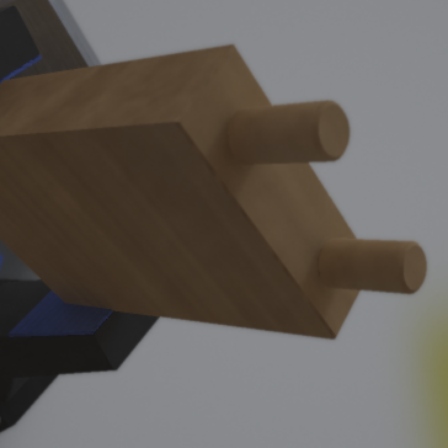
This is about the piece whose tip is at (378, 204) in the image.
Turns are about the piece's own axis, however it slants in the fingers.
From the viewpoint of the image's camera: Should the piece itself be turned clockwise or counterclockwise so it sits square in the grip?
clockwise

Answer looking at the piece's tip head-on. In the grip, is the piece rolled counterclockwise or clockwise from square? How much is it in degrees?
counterclockwise, 14.2°

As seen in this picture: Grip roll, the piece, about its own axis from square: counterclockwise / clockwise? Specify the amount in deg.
counterclockwise, 14.2°

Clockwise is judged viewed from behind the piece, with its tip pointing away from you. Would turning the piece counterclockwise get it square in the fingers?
yes
